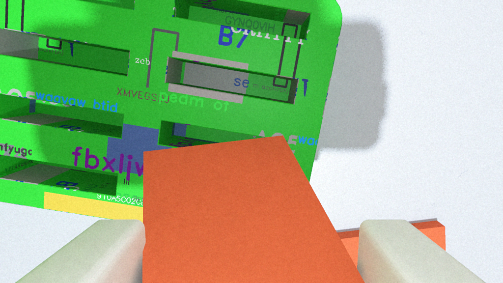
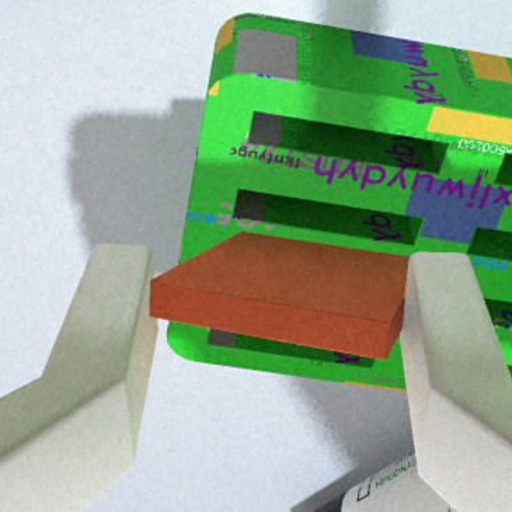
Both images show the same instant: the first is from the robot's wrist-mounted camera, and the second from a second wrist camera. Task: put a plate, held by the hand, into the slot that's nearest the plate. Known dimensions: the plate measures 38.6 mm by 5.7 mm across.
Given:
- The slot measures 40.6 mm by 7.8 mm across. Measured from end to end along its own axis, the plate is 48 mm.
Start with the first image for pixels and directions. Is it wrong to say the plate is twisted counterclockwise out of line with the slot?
No
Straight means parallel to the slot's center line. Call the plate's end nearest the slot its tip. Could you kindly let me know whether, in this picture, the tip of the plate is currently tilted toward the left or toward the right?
The tip is tilted toward the left.
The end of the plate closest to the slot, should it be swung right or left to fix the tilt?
It should be swung right.
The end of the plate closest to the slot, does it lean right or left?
It leans left.
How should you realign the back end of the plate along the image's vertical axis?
Tilt it up
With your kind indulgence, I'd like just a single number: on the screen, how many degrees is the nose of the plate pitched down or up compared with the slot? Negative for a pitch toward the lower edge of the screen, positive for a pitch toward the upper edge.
+28°
